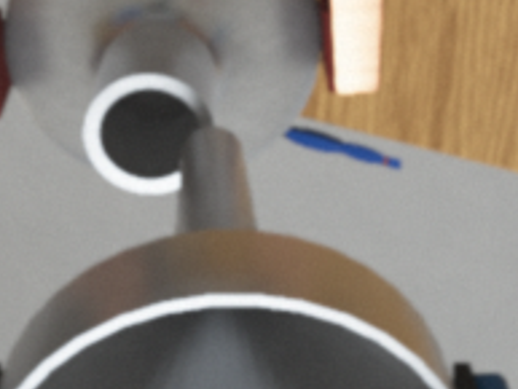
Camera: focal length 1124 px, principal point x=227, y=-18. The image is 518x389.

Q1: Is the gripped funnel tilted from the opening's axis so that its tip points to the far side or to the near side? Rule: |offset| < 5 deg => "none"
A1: none
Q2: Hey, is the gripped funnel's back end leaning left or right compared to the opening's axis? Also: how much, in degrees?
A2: Right, 2 deg
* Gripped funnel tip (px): x=212, y=154
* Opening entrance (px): x=149, y=135
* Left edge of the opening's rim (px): x=98, y=130
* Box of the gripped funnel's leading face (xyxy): [181, 126, 243, 181]
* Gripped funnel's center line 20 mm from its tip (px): x=216, y=230
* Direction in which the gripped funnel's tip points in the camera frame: [-0.04, -0.34, 0.94]
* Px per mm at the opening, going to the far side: 6.1
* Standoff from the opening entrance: 4.9 mm
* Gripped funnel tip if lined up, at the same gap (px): x=147, y=150
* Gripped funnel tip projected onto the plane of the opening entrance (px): x=212, y=138
